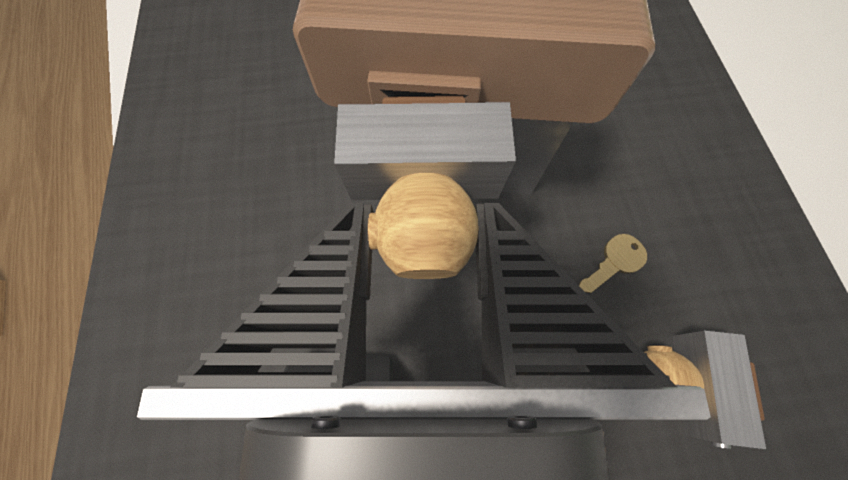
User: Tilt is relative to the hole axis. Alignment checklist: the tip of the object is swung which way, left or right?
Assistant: left
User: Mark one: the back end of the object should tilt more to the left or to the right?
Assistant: left
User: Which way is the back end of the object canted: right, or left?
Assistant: It's canted right.
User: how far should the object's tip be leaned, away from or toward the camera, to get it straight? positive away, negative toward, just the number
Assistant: +3°
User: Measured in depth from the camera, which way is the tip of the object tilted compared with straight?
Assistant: Toward the camera
